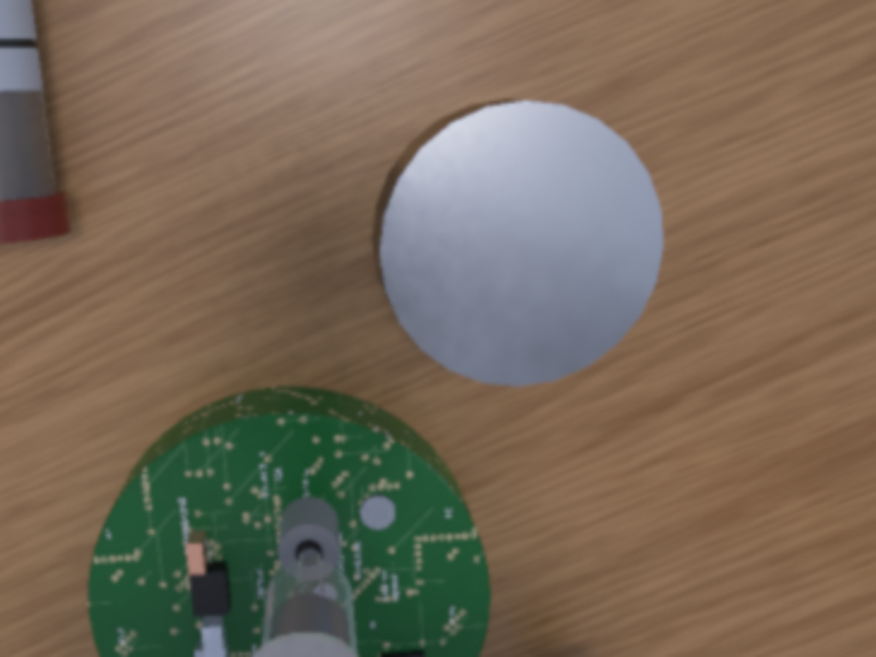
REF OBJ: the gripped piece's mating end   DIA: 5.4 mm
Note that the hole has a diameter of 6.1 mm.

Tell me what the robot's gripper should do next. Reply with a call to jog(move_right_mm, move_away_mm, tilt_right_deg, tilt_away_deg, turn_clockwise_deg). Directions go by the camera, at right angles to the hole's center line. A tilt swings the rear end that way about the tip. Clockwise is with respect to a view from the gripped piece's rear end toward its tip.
jog(-0.2, -0.1, 0, 0, 0)
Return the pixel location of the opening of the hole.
(309, 552)
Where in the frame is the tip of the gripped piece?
(309, 558)
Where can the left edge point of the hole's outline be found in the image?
(294, 552)
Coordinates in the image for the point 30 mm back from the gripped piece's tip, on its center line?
(309, 628)
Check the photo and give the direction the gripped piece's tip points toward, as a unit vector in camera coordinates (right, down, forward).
[-0.02, -0.28, 0.96]
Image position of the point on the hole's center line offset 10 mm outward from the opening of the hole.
(308, 573)
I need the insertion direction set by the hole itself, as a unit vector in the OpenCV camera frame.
[-0.02, -0.28, 0.96]
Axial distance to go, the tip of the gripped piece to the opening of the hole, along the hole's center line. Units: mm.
3 mm
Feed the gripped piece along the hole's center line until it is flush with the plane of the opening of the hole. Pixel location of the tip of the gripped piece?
(309, 553)
